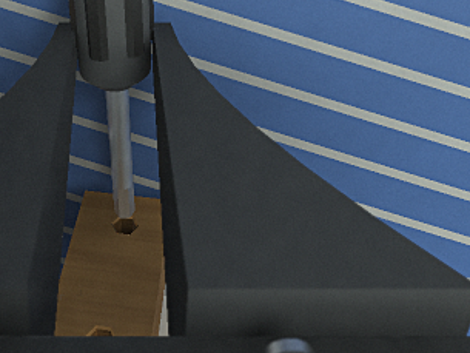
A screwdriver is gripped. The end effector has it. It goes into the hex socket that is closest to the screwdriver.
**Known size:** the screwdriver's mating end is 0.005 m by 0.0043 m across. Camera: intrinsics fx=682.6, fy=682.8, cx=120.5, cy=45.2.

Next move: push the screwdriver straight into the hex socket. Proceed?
No. Swing the screwdriver's back end 2° right, pivoting on its tip. Roll it 9° clockwise, as seen from its back end. Then push it straight in.
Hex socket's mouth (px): x=125, y=224
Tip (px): x=124, y=212
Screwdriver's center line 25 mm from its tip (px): x=119, y=133
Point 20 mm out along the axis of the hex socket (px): x=124, y=165
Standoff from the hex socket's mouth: 4.6 mm
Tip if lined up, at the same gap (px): x=124, y=211
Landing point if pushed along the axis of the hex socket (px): x=124, y=225
